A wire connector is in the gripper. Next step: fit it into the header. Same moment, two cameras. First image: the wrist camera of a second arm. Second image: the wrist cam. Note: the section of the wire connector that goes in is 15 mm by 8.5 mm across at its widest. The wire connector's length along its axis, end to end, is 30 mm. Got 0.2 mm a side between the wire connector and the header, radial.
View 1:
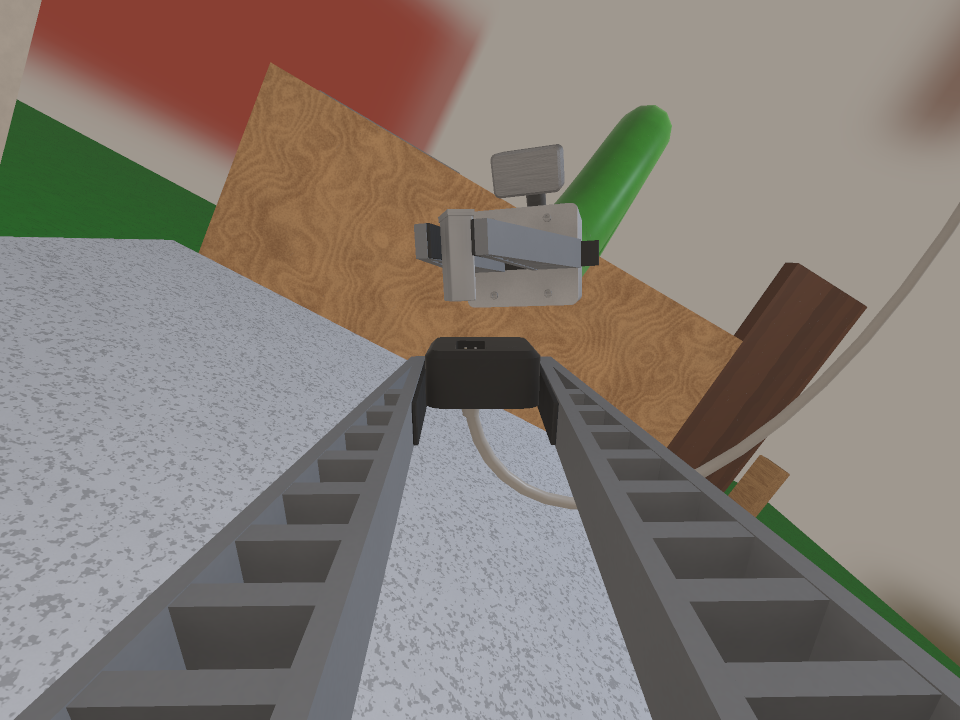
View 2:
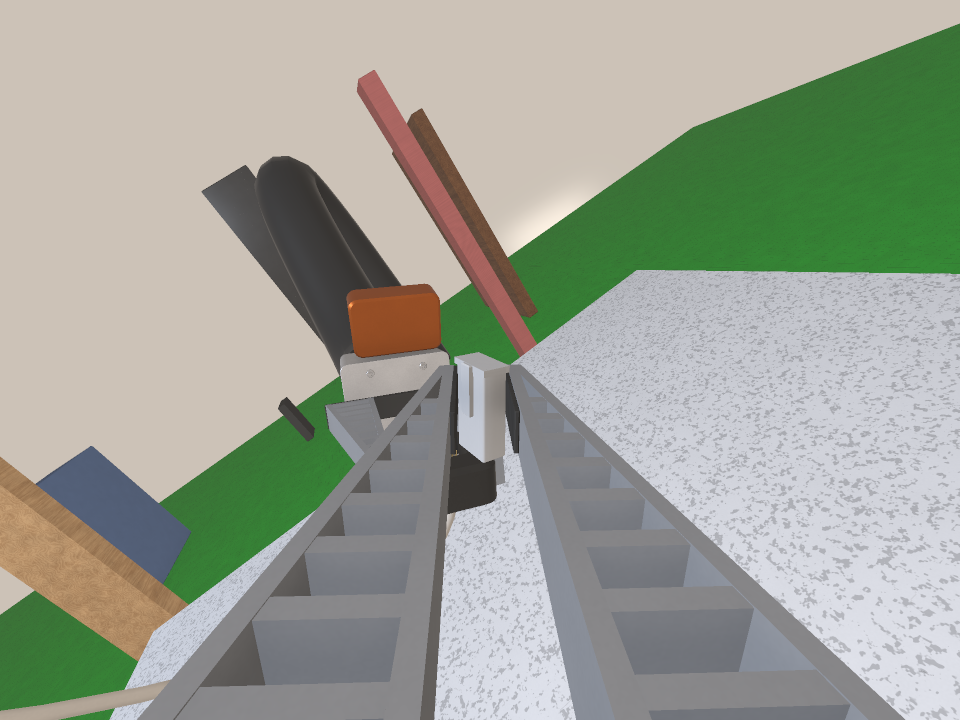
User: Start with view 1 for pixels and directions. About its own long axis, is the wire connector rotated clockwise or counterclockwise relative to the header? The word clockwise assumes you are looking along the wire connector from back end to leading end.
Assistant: Counterclockwise

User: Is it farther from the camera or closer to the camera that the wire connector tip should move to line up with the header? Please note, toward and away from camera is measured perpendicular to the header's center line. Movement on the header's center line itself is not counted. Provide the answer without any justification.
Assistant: Closer

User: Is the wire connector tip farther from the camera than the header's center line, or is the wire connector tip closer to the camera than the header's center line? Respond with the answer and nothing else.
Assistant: Farther

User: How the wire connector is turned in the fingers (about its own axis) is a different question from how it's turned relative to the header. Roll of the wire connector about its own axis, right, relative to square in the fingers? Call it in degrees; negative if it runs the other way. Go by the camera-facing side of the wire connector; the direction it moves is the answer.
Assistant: 31.5

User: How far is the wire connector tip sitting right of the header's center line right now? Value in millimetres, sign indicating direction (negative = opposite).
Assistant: -3.6

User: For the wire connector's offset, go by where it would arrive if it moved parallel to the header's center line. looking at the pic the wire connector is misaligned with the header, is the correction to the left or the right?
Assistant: to the right

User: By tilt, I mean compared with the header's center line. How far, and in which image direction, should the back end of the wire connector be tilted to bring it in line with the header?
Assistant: 2.6° to the right

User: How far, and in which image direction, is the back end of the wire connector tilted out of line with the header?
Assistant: 2.6° to the left

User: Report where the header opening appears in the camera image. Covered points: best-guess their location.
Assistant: [470, 344]

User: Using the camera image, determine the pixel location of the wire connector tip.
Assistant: [459, 300]

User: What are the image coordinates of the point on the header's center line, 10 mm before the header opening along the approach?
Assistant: [470, 311]

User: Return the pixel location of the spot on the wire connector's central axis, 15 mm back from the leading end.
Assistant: [457, 257]

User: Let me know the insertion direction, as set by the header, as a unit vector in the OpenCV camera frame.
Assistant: [0.00, 0.98, 0.20]

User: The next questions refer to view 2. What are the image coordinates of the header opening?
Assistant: [450, 446]

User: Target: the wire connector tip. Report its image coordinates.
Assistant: [481, 449]

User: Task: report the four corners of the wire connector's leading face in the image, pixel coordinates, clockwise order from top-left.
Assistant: [458, 443], [479, 436], [505, 455], [483, 463]

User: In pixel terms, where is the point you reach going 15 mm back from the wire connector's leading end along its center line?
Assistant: [481, 406]

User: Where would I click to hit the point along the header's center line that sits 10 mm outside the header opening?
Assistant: [448, 422]

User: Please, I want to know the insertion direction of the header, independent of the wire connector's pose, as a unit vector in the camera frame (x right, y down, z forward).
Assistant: [0.06, 0.95, 0.29]

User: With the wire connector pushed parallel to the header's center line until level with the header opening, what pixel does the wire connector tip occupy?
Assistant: [483, 480]

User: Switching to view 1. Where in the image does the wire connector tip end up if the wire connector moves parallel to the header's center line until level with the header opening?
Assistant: [459, 332]

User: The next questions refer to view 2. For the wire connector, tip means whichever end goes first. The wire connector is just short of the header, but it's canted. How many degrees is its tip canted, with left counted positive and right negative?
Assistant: +2.9°

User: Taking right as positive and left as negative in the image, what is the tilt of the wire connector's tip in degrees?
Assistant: -2.9°
